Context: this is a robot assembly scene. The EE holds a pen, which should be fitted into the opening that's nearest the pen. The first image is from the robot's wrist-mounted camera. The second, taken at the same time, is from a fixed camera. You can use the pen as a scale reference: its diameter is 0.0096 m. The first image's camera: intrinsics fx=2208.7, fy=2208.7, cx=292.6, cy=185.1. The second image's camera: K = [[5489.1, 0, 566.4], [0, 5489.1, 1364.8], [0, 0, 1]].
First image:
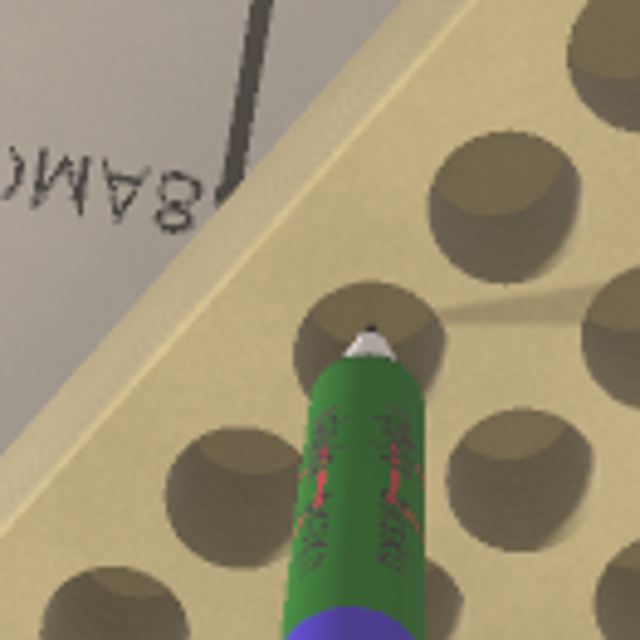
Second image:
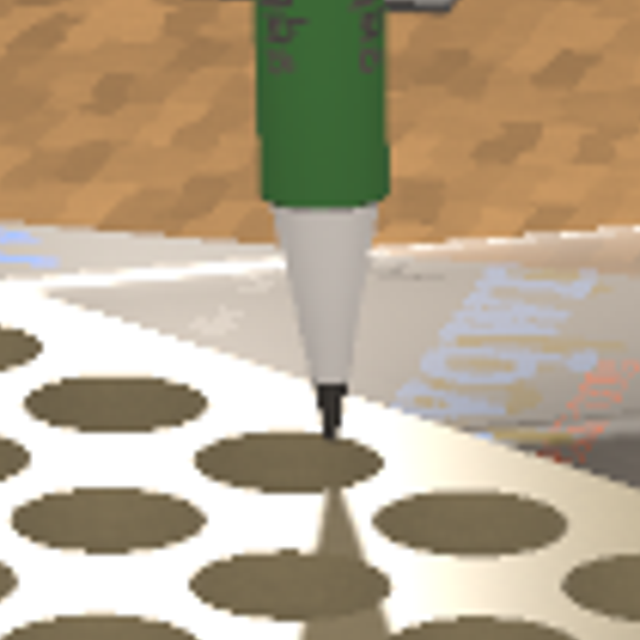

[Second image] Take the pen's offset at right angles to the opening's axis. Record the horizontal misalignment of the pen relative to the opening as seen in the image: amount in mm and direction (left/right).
3.2 mm right

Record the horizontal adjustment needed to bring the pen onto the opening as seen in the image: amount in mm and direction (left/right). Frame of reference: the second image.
3.2 mm left

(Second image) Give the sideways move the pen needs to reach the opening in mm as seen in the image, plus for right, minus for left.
-3.2 mm

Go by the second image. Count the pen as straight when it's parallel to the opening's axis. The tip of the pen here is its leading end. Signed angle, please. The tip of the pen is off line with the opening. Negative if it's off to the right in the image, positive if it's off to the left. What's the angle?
-2°

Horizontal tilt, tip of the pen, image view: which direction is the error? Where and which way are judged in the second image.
Right

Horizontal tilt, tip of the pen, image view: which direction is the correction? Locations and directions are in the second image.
Left
